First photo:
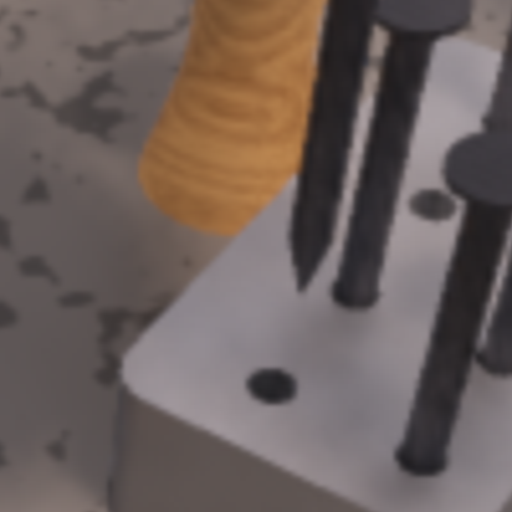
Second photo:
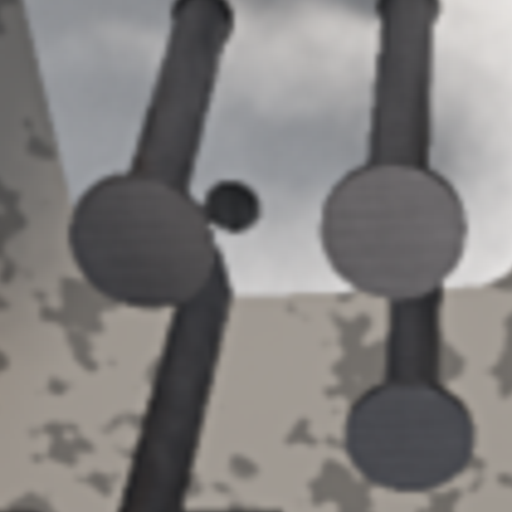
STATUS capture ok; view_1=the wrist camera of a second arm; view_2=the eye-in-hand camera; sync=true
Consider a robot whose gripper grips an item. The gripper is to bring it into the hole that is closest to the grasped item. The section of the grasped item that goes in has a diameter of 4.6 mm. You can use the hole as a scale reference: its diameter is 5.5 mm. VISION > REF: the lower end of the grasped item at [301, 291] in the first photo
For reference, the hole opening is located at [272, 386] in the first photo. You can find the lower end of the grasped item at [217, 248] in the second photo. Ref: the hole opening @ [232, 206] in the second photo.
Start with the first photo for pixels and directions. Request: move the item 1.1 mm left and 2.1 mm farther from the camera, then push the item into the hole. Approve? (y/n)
No. That move goes the wrong way. Move the item 1.1 mm left and 2.1 mm closer to the camera. Then push it straight in.
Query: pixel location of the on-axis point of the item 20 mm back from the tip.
[330, 125]
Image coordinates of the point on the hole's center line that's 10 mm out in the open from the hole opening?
[285, 313]
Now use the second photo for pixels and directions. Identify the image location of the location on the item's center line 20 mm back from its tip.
[183, 381]
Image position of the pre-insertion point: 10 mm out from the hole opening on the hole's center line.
[220, 264]
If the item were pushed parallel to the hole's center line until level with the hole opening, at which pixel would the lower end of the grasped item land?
[230, 183]
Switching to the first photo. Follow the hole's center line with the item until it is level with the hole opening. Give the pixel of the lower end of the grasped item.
[285, 373]
